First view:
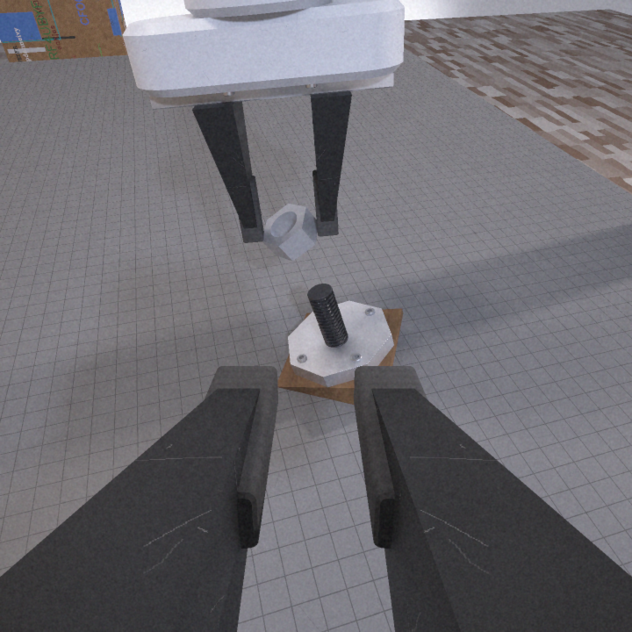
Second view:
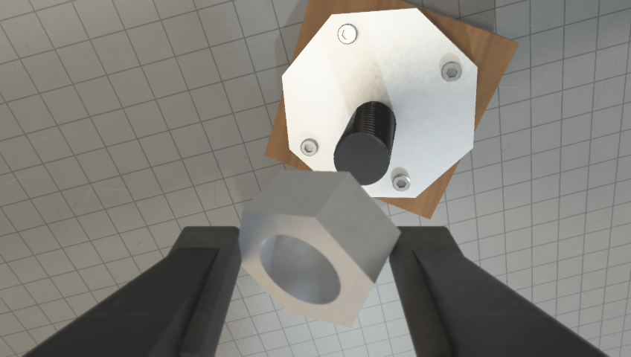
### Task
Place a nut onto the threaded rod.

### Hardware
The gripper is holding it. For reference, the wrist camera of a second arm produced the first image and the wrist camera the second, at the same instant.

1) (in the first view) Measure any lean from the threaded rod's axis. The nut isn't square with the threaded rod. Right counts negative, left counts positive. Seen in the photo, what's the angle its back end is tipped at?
18°

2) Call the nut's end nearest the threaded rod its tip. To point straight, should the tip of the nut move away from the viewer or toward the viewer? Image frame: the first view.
toward

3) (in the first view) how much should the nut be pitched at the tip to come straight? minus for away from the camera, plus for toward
+11°

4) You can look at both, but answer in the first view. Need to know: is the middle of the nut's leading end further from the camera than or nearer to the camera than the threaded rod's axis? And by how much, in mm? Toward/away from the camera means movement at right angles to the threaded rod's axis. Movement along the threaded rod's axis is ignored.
nearer, 0.2 mm
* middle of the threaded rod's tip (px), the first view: (319, 290)
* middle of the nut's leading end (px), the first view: (297, 239)
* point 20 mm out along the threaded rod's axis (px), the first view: (309, 263)
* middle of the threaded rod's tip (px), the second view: (360, 160)
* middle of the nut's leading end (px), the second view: (331, 223)
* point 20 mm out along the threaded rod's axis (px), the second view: (351, 189)
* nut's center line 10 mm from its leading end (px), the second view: (307, 257)
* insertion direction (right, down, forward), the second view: [0.21, -0.38, 0.90]
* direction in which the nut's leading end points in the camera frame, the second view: [0.46, -0.55, 0.70]
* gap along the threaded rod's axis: 36.5 mm
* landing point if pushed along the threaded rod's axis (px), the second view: (354, 161)
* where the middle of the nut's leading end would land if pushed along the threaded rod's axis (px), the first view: (316, 292)

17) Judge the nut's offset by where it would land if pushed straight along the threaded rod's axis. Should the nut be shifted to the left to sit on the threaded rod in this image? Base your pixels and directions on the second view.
No

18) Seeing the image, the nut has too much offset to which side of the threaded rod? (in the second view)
The left

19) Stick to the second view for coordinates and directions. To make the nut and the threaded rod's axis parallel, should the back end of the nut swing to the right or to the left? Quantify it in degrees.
right, 11°

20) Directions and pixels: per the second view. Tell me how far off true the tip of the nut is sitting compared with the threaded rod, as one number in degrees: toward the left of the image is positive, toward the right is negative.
-11°
